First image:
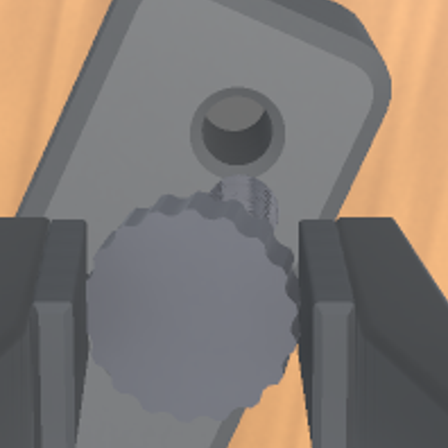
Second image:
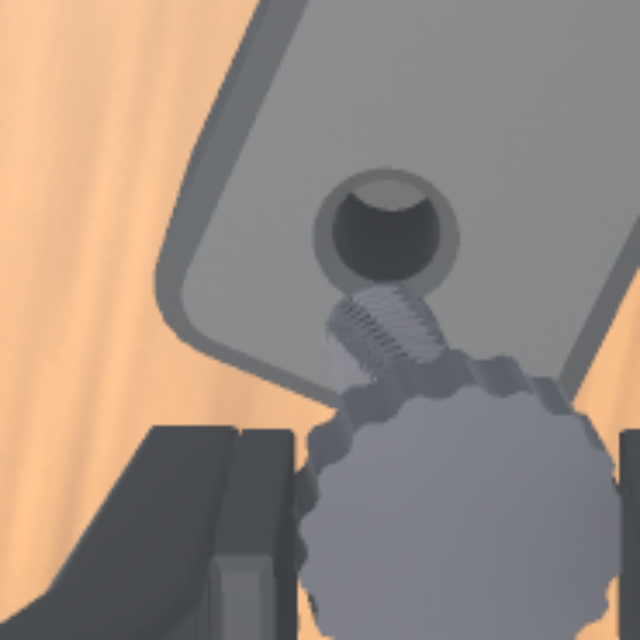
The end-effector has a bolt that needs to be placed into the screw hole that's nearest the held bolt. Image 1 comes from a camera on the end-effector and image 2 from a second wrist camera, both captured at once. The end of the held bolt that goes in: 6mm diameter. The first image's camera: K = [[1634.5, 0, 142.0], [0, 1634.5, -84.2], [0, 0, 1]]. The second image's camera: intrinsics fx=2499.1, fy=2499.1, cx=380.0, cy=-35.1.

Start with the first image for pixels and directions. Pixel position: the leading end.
(242, 209)
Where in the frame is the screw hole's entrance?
(237, 134)
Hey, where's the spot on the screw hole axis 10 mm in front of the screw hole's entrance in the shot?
(241, 163)
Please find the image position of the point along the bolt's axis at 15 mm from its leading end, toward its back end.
(210, 272)
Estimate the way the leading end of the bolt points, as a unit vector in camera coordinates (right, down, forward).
[0.21, -0.12, 0.97]
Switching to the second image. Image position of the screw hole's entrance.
(386, 238)
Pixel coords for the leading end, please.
(379, 333)
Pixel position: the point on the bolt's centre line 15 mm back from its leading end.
(430, 457)
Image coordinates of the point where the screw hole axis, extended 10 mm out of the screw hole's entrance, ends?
(381, 302)
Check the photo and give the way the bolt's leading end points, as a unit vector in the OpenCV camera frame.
[-0.15, -0.24, 0.96]
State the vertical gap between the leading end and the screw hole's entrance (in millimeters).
18.1
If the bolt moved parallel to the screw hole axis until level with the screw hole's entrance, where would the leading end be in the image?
(388, 214)
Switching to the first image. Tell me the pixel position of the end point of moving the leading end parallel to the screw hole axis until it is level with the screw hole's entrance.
(236, 150)
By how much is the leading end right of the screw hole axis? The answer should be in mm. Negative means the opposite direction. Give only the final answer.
-0.1
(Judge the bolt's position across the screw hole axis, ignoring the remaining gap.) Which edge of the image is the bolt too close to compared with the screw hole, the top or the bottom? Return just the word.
bottom
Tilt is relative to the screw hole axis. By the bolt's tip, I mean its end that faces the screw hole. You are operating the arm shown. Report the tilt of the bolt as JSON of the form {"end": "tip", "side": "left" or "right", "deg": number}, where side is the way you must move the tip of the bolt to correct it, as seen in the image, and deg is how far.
{"end": "tip", "side": "left", "deg": 10}
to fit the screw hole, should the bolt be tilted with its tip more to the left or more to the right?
left
